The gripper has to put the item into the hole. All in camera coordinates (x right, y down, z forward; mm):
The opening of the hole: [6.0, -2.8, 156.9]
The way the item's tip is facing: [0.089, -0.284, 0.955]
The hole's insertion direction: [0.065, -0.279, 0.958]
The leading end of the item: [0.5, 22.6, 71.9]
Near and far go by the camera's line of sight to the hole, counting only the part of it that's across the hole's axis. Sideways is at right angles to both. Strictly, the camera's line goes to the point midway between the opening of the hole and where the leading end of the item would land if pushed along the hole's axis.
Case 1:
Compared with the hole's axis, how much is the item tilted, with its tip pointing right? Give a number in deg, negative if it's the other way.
1
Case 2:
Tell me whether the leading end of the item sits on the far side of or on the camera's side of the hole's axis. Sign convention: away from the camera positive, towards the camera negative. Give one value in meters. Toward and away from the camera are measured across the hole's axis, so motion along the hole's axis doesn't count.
0.0005
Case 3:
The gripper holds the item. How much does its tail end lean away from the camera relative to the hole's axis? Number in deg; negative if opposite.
0
